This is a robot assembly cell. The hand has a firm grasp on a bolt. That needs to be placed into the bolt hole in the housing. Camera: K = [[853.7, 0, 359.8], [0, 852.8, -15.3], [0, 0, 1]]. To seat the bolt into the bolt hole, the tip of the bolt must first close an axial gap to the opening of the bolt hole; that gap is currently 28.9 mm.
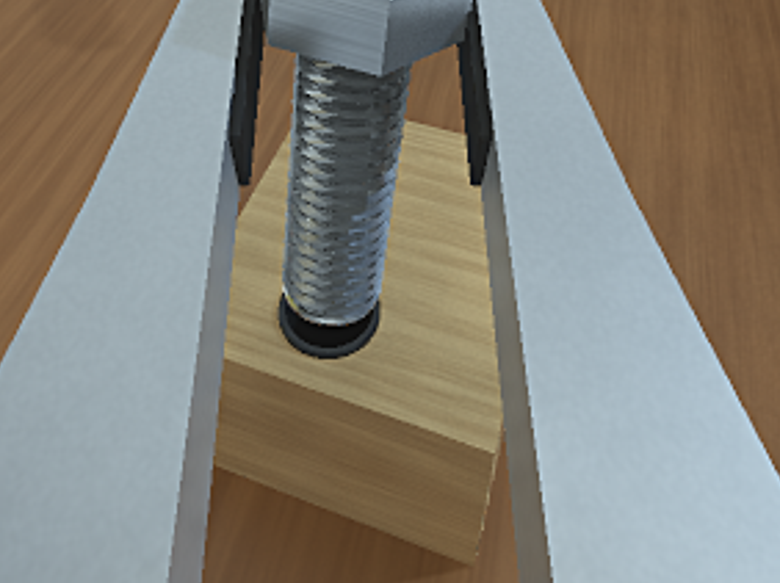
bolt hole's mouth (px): x=329, y=307
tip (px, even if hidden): x=331, y=287
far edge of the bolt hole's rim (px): x=328, y=269
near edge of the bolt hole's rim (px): x=330, y=348
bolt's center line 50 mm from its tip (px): x=357, y=21
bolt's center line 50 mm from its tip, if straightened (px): x=323, y=44
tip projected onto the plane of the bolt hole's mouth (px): x=334, y=385

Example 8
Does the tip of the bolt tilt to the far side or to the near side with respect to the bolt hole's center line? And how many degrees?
near side, 5.9°

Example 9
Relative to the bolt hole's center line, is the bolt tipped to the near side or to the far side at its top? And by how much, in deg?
far side, 5.9°

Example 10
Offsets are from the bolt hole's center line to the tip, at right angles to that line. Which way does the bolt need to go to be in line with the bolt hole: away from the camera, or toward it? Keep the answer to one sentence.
It needs to go away from the camera.

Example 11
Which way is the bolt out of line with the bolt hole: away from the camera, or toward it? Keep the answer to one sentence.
It is out of line toward the camera.

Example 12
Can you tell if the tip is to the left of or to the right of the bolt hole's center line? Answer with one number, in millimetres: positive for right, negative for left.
0

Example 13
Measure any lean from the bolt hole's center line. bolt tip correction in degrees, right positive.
5.3

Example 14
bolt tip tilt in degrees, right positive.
-5.3
